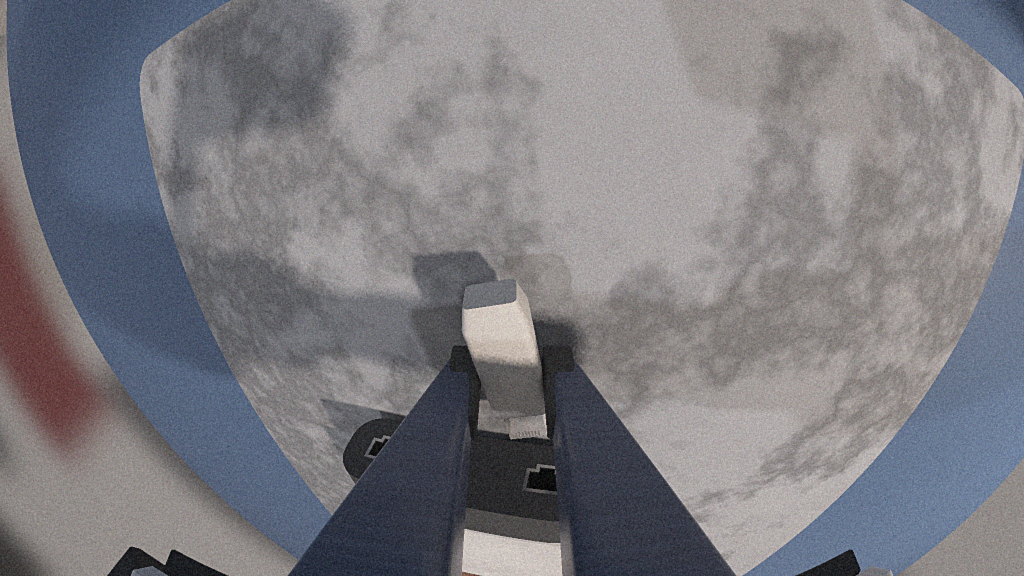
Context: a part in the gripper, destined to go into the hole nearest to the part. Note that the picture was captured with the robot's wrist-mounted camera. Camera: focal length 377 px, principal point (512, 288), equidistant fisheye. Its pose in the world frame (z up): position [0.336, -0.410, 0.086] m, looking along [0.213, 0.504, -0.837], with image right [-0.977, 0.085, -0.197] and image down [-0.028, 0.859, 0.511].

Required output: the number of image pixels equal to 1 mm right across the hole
2.9
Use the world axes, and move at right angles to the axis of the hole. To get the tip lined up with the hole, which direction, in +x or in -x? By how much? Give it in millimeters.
-x, 7.1 mm
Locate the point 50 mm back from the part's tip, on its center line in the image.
(495, 312)
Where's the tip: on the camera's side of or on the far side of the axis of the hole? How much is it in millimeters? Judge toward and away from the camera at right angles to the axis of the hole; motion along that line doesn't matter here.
far side, 8.4 mm
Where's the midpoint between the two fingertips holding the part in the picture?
(511, 357)
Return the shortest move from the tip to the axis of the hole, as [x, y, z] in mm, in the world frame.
[-7.1, 0.4, 7.6]
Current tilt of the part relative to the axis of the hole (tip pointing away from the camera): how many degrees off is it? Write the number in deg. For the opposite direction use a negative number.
+6
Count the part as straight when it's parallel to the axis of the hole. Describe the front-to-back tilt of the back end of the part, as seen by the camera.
Leaning toward the camera
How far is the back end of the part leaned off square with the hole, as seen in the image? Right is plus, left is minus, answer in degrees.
-8°
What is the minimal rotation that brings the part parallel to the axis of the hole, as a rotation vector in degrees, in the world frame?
[7, 0, -8]
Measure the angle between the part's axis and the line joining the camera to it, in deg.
33 degrees
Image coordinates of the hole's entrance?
(545, 481)
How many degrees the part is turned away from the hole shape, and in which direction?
11° counterclockwise
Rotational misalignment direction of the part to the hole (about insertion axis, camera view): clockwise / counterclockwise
counterclockwise
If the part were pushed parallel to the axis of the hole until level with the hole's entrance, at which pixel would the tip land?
(528, 461)
